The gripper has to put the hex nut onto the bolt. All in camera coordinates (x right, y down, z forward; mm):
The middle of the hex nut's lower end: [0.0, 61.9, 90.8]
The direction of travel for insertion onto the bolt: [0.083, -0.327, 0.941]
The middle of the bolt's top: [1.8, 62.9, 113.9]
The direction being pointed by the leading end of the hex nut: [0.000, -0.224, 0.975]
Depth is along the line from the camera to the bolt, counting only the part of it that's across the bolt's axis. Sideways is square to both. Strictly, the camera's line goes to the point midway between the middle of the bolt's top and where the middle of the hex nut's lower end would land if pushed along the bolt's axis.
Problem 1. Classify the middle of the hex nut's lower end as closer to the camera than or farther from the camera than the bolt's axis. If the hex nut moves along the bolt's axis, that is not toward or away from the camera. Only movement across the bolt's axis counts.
closer
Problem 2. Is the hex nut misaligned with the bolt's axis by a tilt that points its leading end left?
yes
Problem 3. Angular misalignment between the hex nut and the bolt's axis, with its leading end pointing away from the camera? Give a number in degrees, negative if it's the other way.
6.5
